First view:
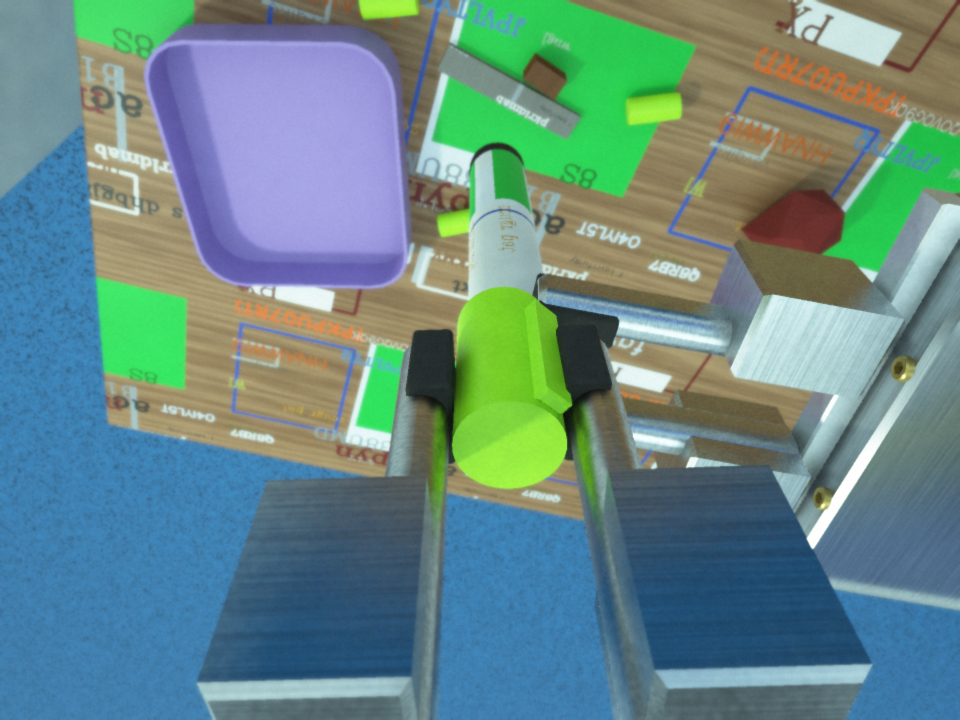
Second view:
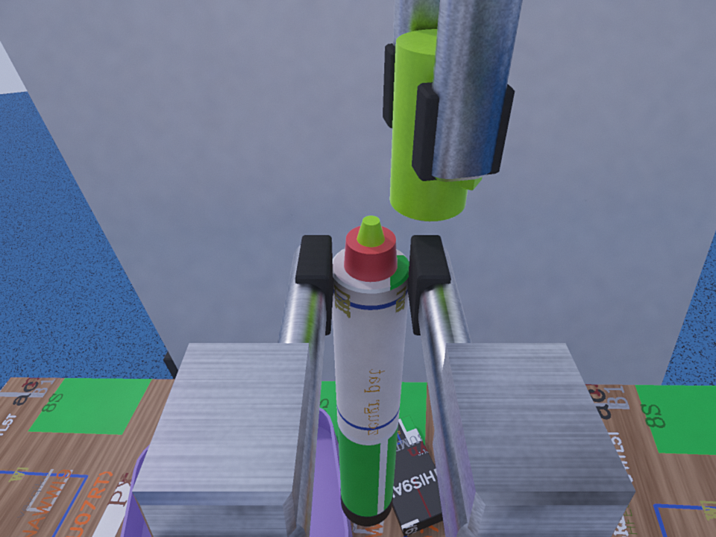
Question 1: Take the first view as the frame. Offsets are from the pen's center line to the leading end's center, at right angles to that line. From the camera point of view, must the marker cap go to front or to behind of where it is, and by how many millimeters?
To behind, 13.2 mm
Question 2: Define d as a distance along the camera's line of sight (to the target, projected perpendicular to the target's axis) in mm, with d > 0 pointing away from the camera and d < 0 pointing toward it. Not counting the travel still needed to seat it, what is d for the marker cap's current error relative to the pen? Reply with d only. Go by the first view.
-13.2
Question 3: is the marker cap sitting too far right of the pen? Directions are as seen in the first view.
no
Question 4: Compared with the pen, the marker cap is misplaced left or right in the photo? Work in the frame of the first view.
Left
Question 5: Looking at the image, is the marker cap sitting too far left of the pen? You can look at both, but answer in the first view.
Yes
